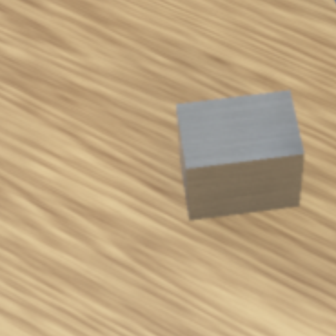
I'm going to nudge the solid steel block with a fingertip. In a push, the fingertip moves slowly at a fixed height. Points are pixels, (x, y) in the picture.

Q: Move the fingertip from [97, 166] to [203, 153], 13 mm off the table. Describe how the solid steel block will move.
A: It slides, and turns clockwise by about 15° (seen from above).

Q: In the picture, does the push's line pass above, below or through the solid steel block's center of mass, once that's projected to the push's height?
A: Above it

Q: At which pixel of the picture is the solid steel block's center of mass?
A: [239, 156]

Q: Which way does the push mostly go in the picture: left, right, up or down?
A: right
